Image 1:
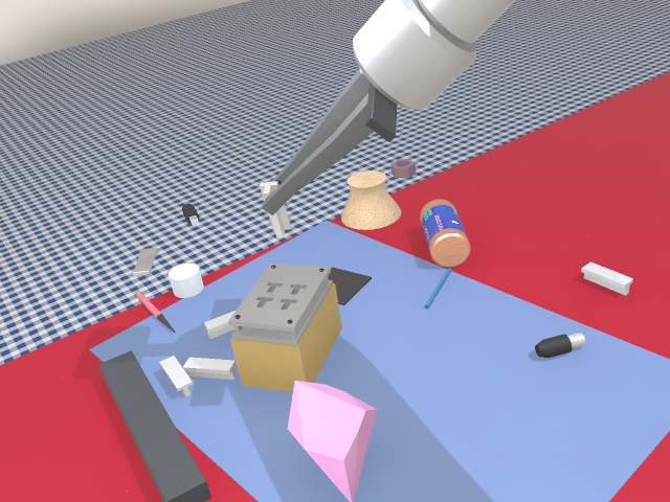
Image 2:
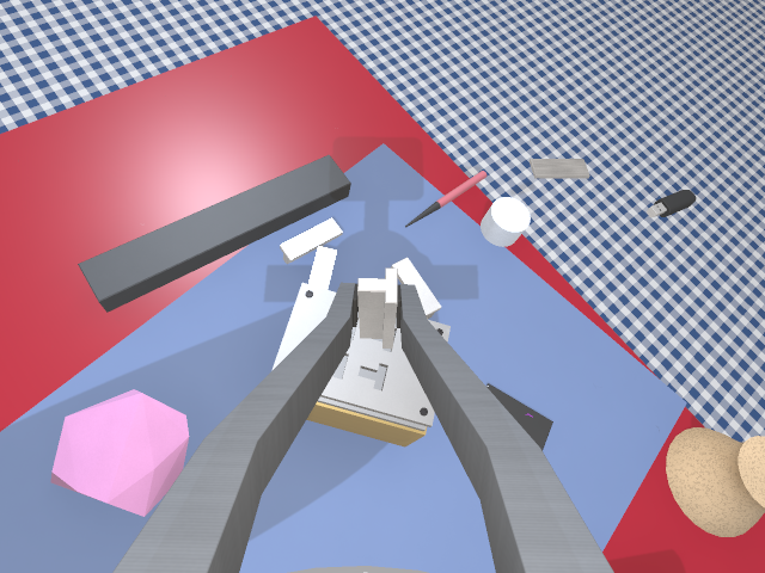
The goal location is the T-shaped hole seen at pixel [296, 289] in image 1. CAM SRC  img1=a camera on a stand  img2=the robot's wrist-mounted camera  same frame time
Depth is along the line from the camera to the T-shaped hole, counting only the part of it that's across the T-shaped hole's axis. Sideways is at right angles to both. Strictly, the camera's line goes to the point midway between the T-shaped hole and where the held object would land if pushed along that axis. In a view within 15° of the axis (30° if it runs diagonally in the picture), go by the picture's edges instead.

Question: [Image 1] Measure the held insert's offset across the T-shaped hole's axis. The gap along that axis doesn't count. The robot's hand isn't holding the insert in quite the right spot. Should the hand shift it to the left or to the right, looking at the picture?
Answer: It should shift it to the right.

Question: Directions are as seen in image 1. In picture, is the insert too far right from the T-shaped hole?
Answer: No

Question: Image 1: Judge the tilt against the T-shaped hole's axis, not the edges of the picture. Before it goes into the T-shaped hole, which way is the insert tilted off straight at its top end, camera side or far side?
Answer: Camera side

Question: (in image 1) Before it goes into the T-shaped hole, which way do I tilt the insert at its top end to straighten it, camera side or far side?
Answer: Far side

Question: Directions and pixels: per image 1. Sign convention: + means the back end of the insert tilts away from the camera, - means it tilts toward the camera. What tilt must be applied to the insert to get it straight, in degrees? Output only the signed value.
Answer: +9

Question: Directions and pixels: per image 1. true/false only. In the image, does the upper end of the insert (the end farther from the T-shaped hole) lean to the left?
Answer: true

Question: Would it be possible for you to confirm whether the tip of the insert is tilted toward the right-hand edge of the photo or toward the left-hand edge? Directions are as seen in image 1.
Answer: It is tilted toward the right-hand edge.

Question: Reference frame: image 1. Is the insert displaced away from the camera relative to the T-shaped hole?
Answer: No

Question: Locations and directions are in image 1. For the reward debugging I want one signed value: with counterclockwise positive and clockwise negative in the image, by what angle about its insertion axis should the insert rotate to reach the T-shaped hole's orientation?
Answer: -12°

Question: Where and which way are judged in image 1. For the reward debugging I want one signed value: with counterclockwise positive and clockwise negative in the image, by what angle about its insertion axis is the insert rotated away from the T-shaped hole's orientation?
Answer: 12°

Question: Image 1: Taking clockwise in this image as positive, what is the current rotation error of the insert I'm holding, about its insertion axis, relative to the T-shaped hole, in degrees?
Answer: -12°
